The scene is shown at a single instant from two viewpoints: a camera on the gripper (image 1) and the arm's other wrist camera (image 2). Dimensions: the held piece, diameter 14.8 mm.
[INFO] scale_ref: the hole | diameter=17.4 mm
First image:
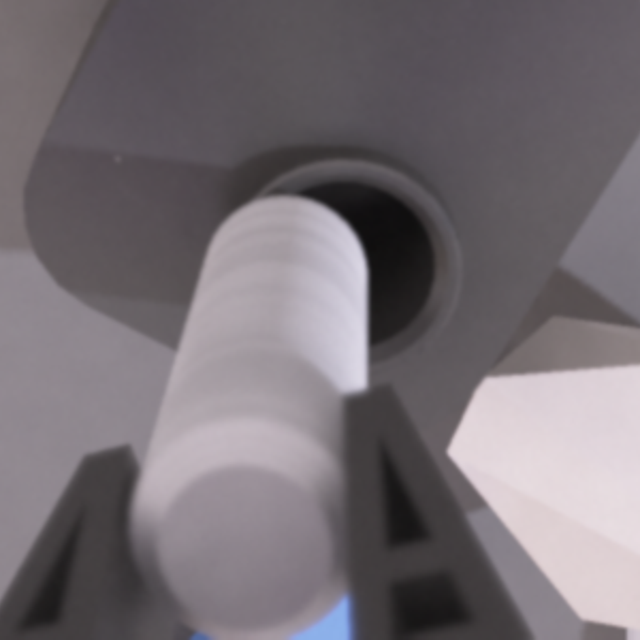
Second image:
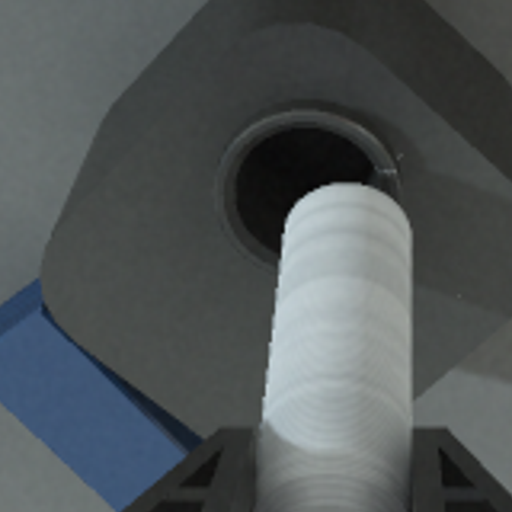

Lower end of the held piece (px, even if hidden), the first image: (286, 267)
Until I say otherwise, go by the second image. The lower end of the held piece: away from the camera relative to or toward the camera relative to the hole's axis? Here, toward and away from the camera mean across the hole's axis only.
Away
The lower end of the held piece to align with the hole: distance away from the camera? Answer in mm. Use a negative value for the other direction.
-2.2
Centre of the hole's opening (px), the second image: (307, 199)
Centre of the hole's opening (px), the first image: (344, 272)
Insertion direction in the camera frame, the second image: [0.03, -0.51, 0.86]
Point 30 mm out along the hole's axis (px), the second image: (292, 330)
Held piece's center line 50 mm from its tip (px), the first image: (246, 539)
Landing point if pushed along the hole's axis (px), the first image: (286, 258)
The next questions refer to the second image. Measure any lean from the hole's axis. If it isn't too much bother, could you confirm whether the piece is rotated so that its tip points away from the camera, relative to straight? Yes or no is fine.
No
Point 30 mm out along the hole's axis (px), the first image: (348, 453)
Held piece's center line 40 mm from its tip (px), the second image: (334, 462)
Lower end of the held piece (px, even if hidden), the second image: (348, 227)
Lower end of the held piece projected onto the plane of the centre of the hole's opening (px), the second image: (348, 220)
